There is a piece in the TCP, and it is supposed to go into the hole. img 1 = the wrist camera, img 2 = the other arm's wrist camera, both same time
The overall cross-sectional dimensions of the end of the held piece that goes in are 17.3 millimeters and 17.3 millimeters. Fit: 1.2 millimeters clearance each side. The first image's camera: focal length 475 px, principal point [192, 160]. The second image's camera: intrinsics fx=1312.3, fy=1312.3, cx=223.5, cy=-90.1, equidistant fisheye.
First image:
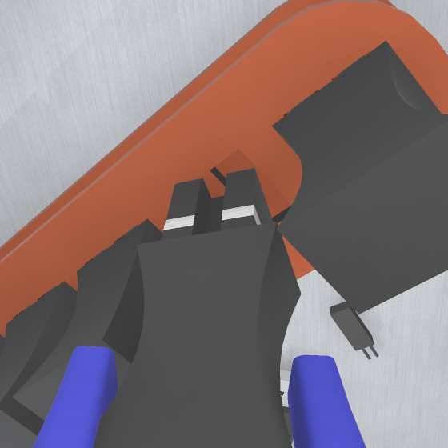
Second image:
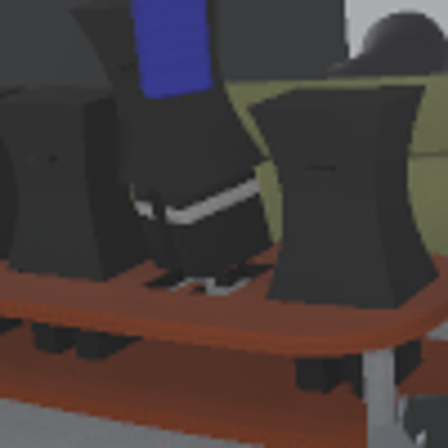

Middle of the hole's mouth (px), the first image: [233, 204]
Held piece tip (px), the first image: [226, 204]
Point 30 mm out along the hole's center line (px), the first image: [224, 301]
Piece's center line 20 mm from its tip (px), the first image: [219, 278]
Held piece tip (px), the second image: [214, 258]
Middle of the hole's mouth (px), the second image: [209, 276]
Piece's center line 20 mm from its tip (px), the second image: [187, 163]
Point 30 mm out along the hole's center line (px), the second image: [193, 125]
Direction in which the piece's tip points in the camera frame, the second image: [0.25, 0.97, 0.06]
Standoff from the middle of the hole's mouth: 2.9 mm
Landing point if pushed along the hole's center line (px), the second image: [215, 272]
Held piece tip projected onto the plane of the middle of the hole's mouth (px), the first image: [227, 197]
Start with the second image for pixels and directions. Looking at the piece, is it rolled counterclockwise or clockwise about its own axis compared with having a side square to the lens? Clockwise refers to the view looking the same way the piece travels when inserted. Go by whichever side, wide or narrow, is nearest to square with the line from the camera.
Counterclockwise
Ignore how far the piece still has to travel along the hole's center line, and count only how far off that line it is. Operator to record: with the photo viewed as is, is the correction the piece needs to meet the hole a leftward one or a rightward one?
Leftward
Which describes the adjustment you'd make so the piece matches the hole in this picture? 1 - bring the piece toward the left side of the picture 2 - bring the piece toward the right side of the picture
1
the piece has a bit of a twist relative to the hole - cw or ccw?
cw
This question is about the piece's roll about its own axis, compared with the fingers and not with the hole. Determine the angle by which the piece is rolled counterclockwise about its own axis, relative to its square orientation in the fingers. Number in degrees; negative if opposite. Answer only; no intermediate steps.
20
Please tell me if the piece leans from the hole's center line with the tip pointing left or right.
Right
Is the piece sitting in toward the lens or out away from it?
out
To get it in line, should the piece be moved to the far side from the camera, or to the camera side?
To the camera side, 1.8 mm.
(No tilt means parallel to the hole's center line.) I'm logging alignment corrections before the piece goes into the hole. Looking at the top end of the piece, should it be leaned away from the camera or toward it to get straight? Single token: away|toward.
away
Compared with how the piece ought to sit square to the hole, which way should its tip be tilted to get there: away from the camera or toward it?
Toward it
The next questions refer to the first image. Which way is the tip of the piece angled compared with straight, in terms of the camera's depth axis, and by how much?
Toward the camera, 9°
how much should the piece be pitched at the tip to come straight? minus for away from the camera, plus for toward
-9°
